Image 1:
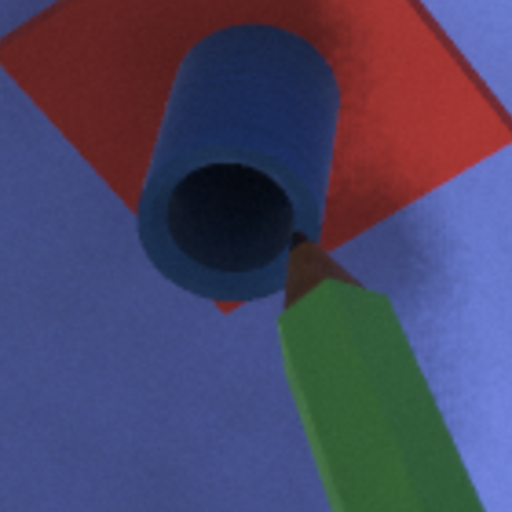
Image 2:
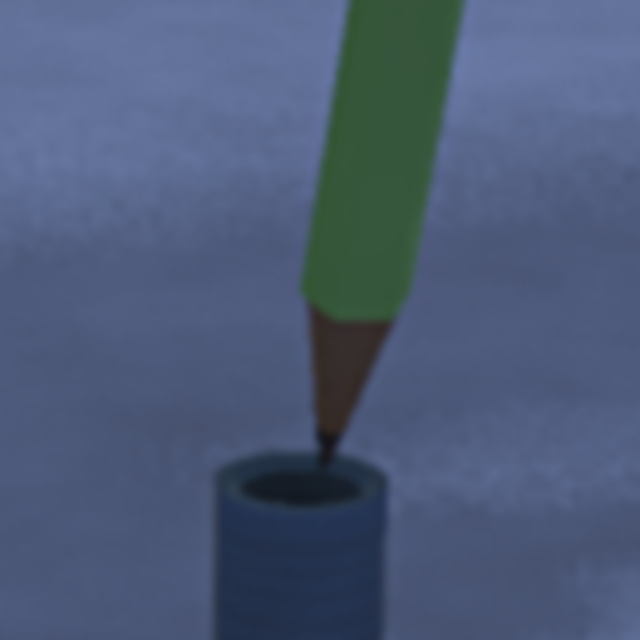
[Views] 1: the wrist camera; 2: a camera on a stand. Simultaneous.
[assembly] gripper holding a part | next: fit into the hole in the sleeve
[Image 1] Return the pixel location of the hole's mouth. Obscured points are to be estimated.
(228, 224)
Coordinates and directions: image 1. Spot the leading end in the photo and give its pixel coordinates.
(297, 235)
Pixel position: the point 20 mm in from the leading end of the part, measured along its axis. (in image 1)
(336, 334)
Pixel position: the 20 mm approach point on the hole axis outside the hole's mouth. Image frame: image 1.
(202, 343)
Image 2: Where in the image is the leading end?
(323, 466)
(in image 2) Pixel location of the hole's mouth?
(300, 480)
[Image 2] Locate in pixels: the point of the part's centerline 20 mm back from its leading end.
(354, 293)
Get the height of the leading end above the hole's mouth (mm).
4 mm
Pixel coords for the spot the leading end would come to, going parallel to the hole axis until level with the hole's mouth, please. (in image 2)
(323, 504)
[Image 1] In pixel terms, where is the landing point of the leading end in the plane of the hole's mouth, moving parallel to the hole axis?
(300, 213)
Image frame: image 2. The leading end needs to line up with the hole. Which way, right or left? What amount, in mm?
Left, 2 mm
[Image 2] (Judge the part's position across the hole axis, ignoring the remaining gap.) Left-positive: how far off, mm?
-2 mm
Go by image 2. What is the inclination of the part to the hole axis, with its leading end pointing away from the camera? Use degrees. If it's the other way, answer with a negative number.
14
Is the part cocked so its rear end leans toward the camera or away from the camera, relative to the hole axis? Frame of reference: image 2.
Toward
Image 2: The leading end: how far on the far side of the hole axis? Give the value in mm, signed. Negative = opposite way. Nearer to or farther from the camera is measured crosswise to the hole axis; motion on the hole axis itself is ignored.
-7
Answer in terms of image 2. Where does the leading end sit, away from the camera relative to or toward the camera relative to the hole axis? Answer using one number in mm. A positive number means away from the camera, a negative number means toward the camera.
-7
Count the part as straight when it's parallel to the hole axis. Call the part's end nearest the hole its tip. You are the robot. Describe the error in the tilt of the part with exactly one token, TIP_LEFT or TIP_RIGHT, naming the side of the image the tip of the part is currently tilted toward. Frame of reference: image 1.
TIP_LEFT
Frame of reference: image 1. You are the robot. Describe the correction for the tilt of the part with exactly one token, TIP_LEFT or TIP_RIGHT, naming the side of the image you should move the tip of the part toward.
TIP_RIGHT
